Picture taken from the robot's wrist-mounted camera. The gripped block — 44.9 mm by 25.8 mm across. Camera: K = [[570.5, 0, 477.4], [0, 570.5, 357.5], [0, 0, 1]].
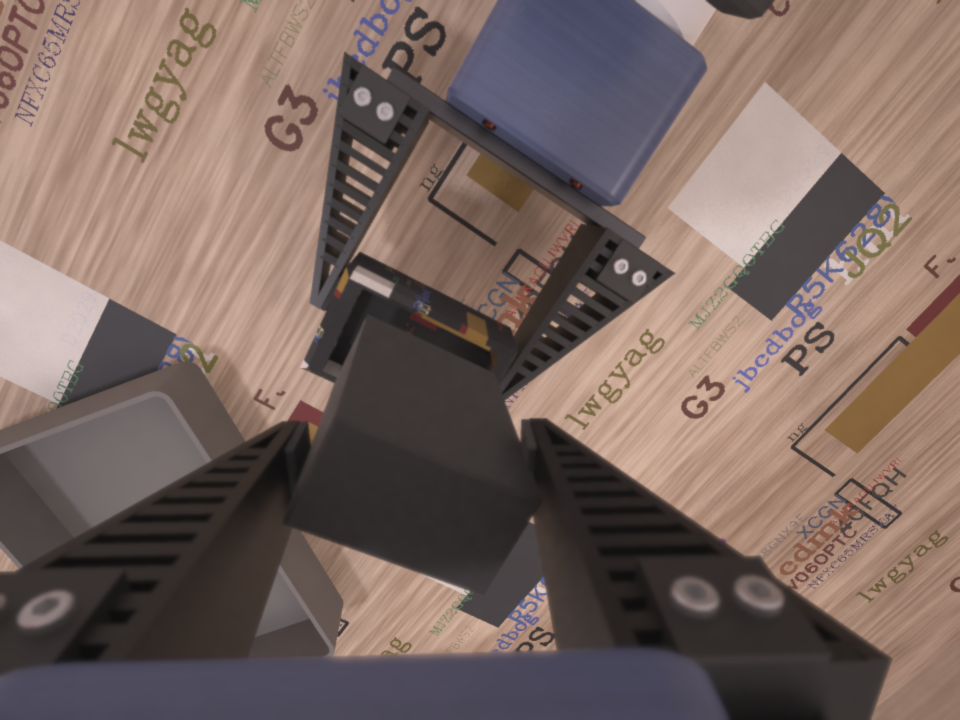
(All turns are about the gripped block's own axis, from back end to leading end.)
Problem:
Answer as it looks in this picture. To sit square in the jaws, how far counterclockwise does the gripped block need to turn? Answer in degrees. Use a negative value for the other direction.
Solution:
27
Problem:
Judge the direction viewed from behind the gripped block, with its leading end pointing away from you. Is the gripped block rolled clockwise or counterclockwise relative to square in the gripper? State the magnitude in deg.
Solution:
27° clockwise
